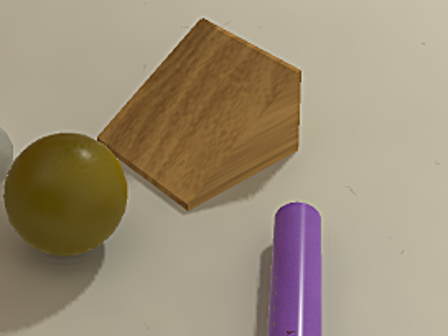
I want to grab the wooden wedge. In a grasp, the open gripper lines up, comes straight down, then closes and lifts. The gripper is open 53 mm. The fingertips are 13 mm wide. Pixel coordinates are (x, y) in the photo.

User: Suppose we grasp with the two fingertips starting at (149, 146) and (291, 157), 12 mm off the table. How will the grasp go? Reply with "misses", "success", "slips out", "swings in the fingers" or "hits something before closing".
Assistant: slips out
